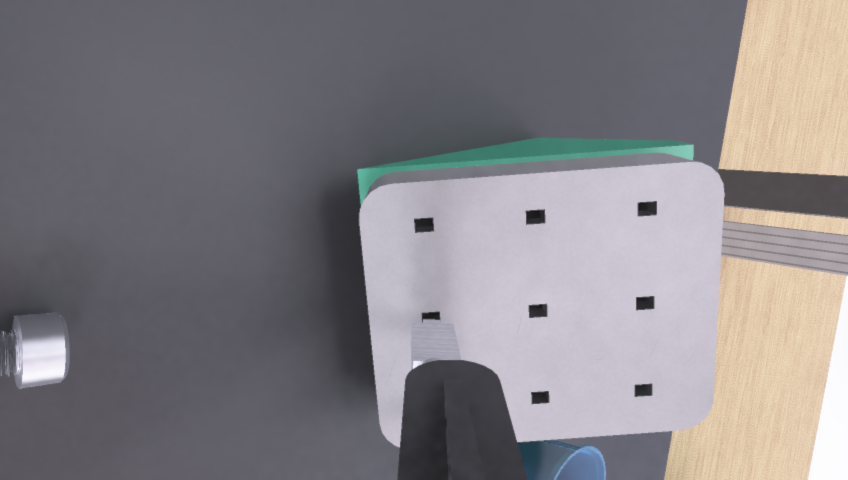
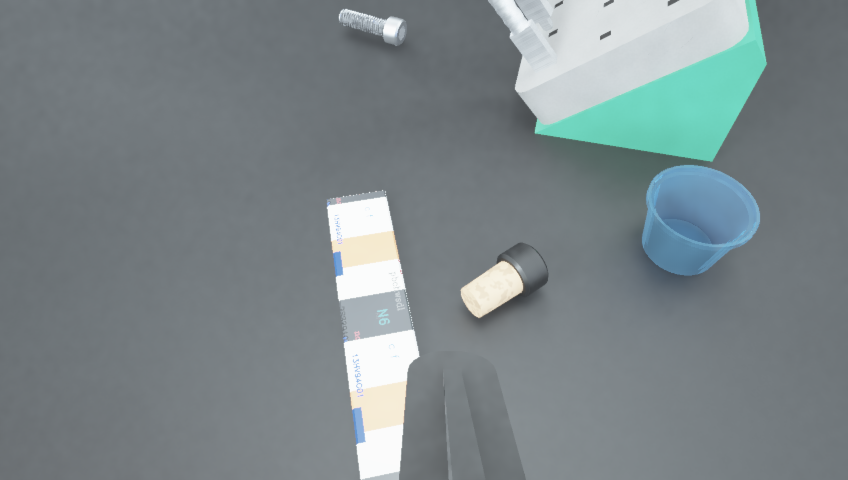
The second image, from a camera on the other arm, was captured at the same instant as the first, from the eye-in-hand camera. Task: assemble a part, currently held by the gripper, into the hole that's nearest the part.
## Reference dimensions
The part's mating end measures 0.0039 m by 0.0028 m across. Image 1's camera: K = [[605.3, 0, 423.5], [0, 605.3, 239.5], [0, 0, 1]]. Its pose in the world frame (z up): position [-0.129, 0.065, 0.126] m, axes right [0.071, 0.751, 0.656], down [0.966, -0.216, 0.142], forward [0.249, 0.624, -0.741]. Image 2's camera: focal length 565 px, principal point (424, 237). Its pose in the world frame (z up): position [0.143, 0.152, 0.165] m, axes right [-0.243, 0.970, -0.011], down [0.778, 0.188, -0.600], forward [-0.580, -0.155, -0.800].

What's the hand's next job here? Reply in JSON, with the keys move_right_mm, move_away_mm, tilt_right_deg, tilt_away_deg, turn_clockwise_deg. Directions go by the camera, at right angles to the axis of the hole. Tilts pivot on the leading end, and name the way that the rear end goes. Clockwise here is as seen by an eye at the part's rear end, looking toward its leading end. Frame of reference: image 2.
{"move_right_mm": 0.2, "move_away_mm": 0.1, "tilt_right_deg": -1, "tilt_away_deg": 1, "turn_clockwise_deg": -7}
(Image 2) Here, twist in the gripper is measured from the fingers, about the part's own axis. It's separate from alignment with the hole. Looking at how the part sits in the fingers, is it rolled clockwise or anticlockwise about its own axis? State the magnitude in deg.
Clockwise, 3.4°
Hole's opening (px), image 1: (431, 318)
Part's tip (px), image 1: (430, 323)
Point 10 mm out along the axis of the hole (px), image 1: (432, 335)
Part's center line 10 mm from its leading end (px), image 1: (433, 341)
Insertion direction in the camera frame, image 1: [-0.01, -0.25, 0.97]
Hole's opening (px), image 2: (553, 32)
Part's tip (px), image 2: (549, 28)
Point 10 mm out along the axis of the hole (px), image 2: (540, 14)
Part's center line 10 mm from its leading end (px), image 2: (537, 9)
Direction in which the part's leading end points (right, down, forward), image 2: [0.62, 0.58, 0.52]
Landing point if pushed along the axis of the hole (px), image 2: (552, 33)
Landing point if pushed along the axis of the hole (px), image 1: (430, 319)
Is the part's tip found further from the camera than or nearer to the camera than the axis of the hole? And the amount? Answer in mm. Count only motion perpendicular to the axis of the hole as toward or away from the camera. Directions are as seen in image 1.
0 mm
